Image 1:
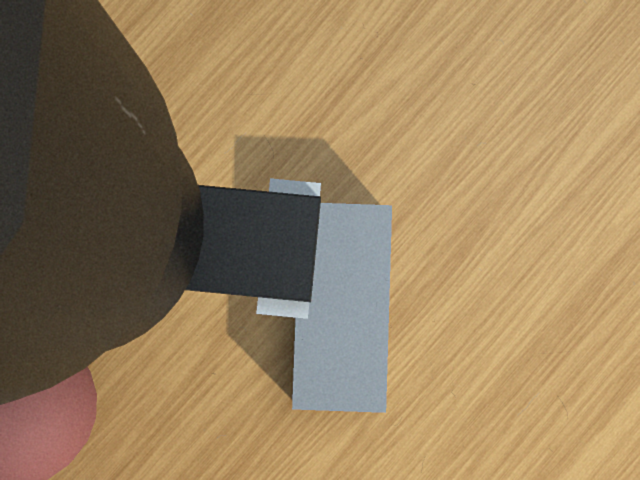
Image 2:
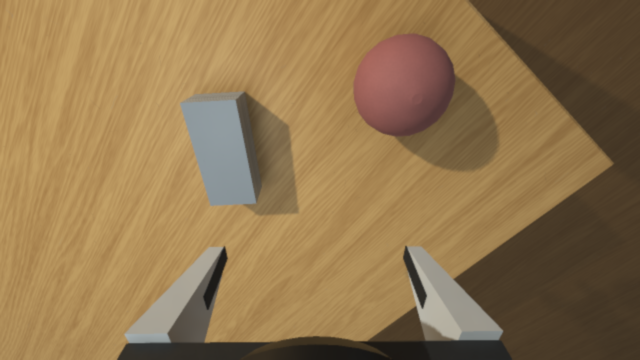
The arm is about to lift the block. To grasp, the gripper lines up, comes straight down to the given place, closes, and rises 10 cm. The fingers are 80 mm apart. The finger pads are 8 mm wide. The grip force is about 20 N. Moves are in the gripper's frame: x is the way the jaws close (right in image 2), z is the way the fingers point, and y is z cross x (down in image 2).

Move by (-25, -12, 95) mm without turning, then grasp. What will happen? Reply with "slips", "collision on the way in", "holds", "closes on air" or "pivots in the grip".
collision on the way in

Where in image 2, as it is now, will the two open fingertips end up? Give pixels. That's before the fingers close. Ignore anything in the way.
(226, 146) and (335, 147)

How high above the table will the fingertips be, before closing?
5 mm
